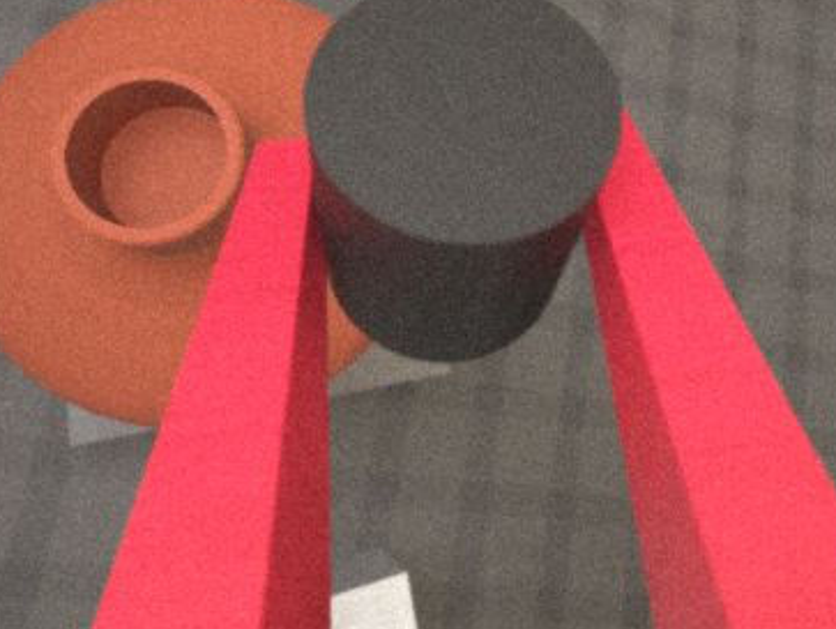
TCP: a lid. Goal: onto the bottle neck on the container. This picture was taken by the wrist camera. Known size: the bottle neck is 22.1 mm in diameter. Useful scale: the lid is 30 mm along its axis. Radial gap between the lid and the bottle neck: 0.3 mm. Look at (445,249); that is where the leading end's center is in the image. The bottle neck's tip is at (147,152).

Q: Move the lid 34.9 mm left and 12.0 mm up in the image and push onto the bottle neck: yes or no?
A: No. Swing the lid's rear end 18 deg down in the image, pivoting on its leading end. Then make that move, and guide it straight on.

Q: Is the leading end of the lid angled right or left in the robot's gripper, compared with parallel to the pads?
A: left
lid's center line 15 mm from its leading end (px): (454,185)
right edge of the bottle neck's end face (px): (239,155)
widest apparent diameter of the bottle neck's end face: 191 px
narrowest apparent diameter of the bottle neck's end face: 172 px
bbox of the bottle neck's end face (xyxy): [50, 67, 240, 241]
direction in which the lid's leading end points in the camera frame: [-0.15, 0.50, 0.85]
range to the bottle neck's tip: 11.2 cm
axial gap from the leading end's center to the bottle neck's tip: 10.9 mm
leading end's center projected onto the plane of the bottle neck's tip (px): (439,258)
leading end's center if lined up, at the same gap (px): (118,131)
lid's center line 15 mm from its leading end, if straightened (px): (454,233)
